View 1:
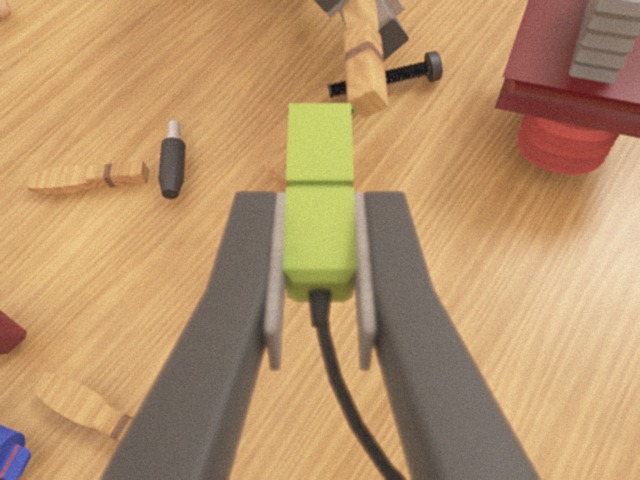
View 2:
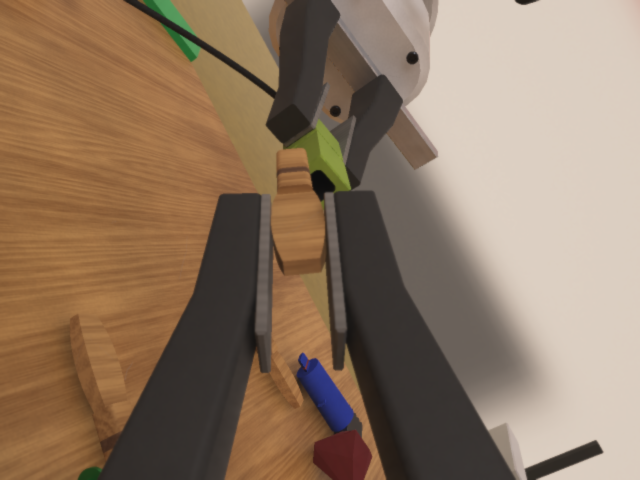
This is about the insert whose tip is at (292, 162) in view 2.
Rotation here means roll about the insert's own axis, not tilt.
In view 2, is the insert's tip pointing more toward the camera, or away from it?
Away
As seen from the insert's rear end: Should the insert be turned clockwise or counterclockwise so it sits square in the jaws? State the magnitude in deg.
4° clockwise
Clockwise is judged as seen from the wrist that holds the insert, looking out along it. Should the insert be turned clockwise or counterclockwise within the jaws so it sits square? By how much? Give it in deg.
4° clockwise
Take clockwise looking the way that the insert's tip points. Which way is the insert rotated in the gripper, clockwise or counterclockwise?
Counterclockwise
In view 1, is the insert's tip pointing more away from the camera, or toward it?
Toward
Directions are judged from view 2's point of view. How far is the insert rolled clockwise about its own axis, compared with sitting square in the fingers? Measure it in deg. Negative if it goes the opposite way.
-4
